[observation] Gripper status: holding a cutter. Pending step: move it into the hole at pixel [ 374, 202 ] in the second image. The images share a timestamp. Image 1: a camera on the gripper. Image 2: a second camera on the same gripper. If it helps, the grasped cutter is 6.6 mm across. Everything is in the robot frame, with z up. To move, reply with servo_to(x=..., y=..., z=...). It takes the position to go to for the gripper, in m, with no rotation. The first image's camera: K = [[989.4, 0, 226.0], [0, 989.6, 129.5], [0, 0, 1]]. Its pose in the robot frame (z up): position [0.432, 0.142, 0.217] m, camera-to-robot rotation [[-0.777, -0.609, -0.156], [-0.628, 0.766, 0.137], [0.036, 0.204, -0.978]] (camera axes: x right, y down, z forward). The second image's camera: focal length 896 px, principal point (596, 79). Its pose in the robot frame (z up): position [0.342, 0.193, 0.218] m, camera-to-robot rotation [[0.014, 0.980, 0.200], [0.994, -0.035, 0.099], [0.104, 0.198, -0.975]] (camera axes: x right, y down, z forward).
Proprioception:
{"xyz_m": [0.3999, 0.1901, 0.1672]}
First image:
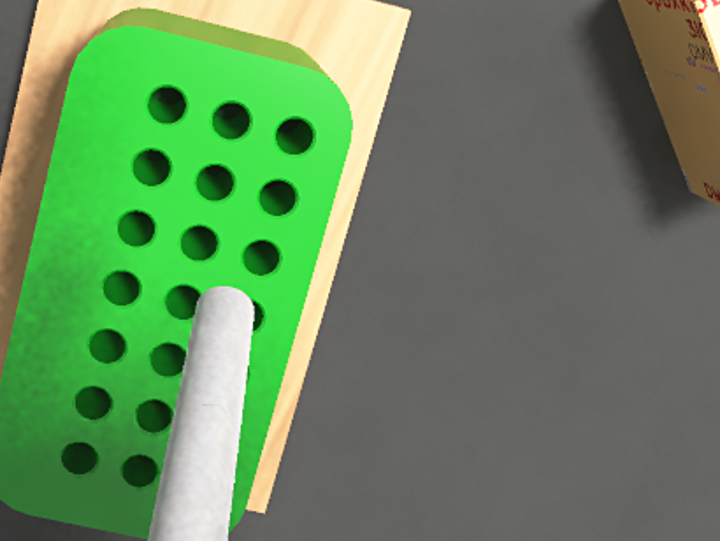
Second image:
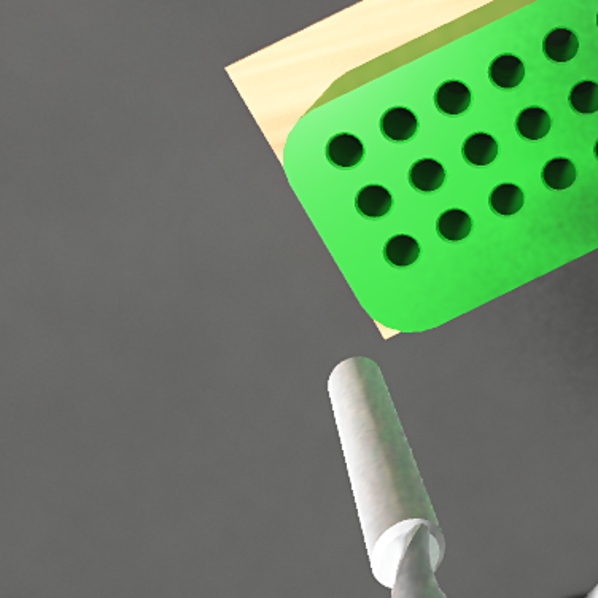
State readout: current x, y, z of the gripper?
[0.3999, 0.1901, 0.1672]
